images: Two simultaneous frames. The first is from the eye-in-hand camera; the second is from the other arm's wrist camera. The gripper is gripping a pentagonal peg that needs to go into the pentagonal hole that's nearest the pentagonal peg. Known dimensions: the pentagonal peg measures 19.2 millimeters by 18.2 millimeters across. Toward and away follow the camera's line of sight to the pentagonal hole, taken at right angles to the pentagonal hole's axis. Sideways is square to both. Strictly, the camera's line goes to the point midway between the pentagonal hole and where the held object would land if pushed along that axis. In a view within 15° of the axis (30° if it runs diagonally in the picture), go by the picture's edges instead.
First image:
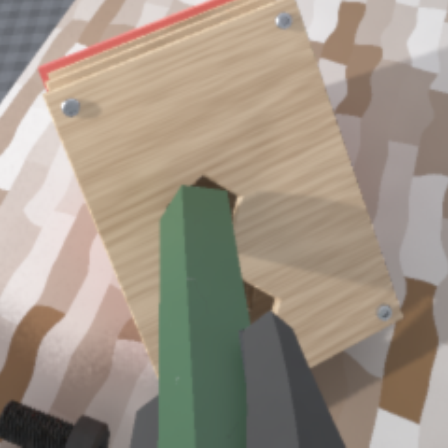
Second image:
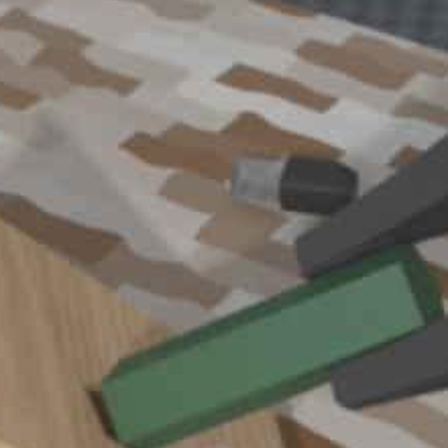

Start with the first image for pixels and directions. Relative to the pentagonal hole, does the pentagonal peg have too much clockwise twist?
No.
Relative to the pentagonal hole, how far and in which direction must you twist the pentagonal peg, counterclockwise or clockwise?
Twist it 25° clockwise.
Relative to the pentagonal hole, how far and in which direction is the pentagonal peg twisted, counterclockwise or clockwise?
It's twisted 25° counterclockwise.
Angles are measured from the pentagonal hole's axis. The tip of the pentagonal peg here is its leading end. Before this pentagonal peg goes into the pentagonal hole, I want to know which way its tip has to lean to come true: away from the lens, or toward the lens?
Away from the lens
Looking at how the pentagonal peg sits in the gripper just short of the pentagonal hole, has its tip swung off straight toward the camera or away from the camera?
Its tip has swung 10° toward the camera.
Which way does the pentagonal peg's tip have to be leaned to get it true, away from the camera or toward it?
Away
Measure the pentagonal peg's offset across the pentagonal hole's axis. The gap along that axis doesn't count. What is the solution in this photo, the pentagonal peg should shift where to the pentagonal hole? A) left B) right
B
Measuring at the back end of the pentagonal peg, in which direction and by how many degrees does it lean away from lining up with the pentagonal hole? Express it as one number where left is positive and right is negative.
+14°
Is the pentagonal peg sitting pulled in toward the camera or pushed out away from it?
Pulled in toward the camera, 3.1 mm.
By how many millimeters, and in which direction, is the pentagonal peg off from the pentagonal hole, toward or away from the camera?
3.1 mm toward the camera
